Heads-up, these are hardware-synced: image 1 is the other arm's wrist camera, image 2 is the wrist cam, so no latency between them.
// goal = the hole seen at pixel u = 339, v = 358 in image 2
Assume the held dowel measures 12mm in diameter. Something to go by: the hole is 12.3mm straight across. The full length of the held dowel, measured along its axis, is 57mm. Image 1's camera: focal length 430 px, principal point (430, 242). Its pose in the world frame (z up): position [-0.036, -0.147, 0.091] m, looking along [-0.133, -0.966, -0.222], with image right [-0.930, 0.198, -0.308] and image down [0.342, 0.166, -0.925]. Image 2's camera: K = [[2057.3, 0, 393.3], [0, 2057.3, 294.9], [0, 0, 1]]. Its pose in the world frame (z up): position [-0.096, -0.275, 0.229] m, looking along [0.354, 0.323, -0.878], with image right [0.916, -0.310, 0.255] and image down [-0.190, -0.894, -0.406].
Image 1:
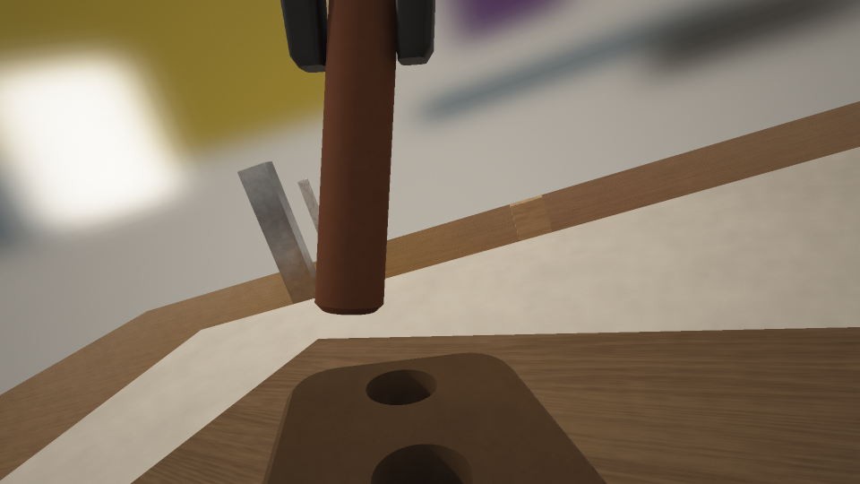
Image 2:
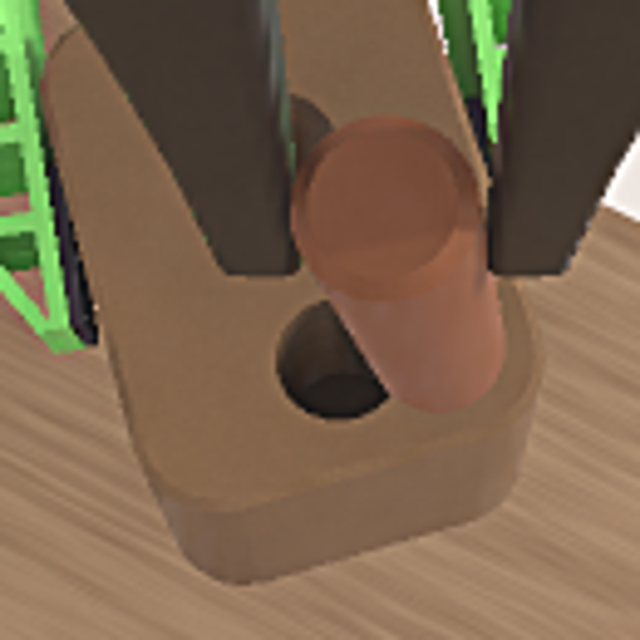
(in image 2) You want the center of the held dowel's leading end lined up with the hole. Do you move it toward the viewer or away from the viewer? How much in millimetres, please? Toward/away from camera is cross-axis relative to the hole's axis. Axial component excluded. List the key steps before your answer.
Image 2: tip at (438, 348), hole at (339, 358)
Image 1: tip at (349, 309), hole at (401, 385)
Let g be the gap along the axis, d the offset away from image 2's camera, and s the offset to the right in image 2
s ≈ 9.2 mm
In image 2 it looks 0.2 mm out along the axis: 0.3 g + 0.95 d - 0.08 s = 0.2
In image 1 it looks 13.5 mm out along the axis: 0.89 g - 0.45 d + 0.09 s = 13.5
Solving: g = 12.7 mm, d = -3.0 mm
Final answer: Away, 3.0 mm
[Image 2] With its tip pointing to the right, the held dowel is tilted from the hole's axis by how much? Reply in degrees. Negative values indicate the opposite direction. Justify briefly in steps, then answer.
Tip at (438, 348)
50 mm back along its center line: (392, 228)
If it were straight, that would be at (454, 121)
The difference has a component of 63.5 px to the left
At about 15.21 px/mm, that's 63.5 / 15.21 = 4.2 mm
Its rear end leans asin(4.2 / 50) = 5° that way, so its tip points to the right
Final answer: +5
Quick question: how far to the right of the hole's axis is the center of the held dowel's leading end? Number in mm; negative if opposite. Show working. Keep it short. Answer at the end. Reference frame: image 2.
Tip at (438, 348), hole at (339, 358)
Gap along the axis ≈ 12.7 mm
Pushed straight in, it lands at (436, 388)
Its miss has a component of 96.1 px to the right
Scale that way ≈ 10.5 px/mm
Offset = 96.1 / 10.5 = 9.2 mm
Final answer: +9.2
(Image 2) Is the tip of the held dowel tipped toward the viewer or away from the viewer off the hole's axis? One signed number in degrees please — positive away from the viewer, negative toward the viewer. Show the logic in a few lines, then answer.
If it were straight, the held dowel would be seen about 18° from end-on
It's seen about 10° from end-on
Its rear end leans 18 - 10 = 8° toward the viewer, so its tip points away from the viewer
Final answer: +8
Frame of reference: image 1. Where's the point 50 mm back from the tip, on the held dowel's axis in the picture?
(363, 22)
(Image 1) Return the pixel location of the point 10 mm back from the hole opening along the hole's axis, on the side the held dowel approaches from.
(398, 330)
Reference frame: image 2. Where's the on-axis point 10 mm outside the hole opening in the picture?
(336, 326)
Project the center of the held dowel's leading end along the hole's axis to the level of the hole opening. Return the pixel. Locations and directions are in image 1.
(354, 377)
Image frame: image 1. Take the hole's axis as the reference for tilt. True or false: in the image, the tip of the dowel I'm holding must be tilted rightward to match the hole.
True
